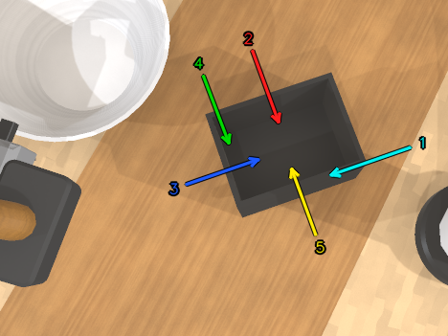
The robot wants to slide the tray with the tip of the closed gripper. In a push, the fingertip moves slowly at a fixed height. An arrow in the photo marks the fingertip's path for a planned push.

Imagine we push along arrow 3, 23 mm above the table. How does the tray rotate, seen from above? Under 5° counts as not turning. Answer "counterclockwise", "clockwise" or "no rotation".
no rotation
